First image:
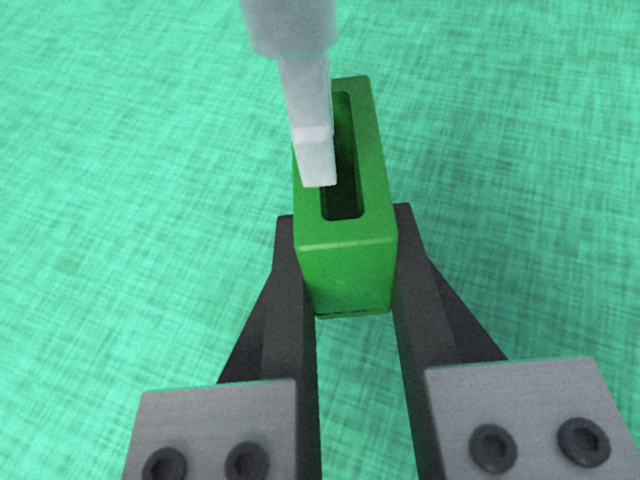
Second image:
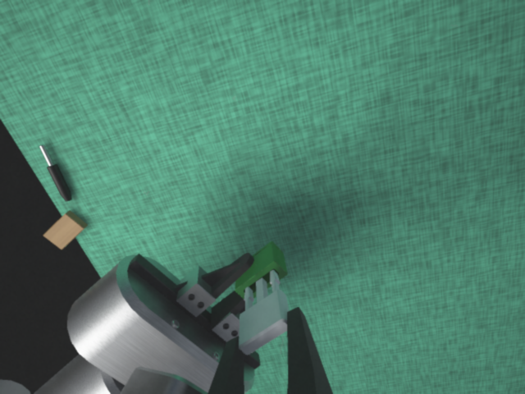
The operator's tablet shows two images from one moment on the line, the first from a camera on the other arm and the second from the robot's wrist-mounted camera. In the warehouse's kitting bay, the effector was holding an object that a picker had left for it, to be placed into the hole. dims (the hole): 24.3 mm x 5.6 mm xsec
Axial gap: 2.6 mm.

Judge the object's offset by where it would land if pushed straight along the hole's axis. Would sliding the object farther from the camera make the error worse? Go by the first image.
Yes

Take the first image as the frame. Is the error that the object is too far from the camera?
Yes

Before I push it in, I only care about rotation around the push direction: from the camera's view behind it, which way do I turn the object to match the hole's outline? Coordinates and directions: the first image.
Counterclockwise

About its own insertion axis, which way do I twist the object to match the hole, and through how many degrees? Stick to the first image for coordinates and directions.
Counterclockwise, through 2 degrees.

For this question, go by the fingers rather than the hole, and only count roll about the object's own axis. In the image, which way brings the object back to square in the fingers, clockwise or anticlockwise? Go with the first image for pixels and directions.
clockwise
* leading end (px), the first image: [318, 127]
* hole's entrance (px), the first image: [336, 149]
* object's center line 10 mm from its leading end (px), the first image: [309, 63]
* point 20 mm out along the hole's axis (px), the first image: [322, 7]
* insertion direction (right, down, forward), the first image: [0.10, 0.53, 0.84]
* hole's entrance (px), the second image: [261, 282]
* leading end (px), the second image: [261, 281]
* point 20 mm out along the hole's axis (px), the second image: [262, 306]
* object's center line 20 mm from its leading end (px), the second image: [262, 305]
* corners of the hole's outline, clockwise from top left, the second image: [242, 290], [274, 268], [280, 274], [248, 296]
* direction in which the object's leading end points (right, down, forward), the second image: [-0.04, -0.37, 0.93]
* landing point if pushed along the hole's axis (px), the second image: [261, 278]
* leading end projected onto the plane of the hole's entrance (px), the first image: [320, 141]
